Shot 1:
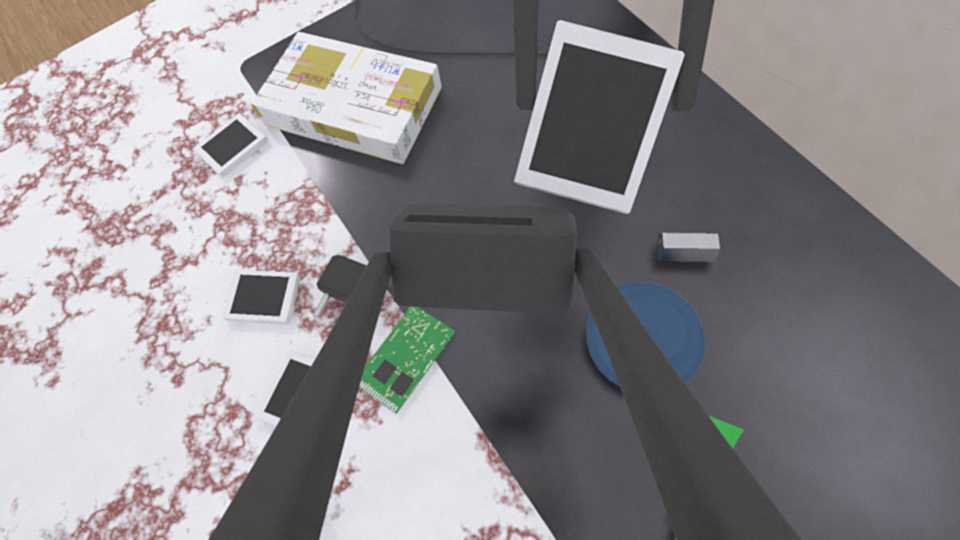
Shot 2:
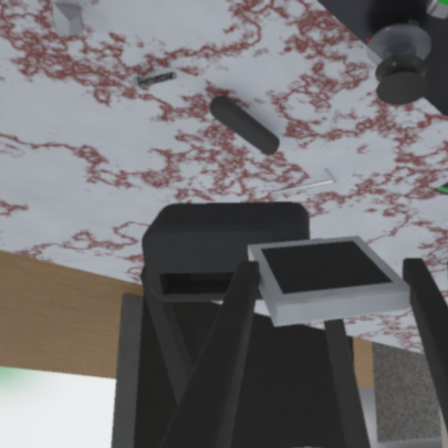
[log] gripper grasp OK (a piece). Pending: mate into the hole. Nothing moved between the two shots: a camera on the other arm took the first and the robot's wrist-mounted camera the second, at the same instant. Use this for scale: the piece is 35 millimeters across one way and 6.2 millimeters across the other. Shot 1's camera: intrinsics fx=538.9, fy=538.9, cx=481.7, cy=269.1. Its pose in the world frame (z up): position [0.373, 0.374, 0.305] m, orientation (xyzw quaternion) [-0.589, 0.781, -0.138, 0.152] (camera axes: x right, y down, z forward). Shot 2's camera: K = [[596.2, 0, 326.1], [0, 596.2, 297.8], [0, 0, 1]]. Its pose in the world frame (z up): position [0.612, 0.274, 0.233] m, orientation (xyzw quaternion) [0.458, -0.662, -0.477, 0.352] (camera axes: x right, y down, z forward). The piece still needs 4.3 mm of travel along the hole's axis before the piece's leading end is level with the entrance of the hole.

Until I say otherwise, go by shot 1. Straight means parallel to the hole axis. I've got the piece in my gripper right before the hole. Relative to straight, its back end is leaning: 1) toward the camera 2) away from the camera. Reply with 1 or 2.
2
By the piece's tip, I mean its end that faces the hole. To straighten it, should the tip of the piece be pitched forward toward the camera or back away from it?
The tip should be pitched back away from the camera.
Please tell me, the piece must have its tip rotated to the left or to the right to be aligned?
To the right.
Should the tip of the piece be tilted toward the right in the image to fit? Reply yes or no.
yes
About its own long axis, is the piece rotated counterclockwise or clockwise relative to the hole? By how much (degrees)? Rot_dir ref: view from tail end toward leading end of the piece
1 degree clockwise
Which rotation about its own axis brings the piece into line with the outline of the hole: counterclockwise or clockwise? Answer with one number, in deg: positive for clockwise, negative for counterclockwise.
-1
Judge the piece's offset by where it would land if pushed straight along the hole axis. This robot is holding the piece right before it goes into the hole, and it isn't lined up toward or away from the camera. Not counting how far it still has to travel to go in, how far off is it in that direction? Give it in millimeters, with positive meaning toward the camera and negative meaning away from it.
-12.0 mm
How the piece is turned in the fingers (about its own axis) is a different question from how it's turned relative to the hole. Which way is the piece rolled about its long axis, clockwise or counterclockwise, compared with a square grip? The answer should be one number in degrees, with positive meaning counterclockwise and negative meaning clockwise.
0
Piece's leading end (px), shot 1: (570, 197)
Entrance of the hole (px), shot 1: (468, 219)
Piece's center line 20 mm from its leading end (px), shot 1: (591, 130)
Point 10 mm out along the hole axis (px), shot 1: (467, 185)
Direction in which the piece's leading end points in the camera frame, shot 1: [-0.24, 0.91, 0.32]
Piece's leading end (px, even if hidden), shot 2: (304, 249)
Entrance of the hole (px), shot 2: (216, 283)
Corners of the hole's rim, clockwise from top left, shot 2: (159, 273), (271, 271), (272, 292), (162, 294)
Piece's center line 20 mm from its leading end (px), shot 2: (319, 271)
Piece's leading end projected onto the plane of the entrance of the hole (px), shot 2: (304, 244)
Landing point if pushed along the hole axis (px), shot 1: (569, 211)
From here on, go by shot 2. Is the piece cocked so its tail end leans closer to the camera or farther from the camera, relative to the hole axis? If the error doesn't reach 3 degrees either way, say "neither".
Closer
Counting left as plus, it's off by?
-25.1 mm
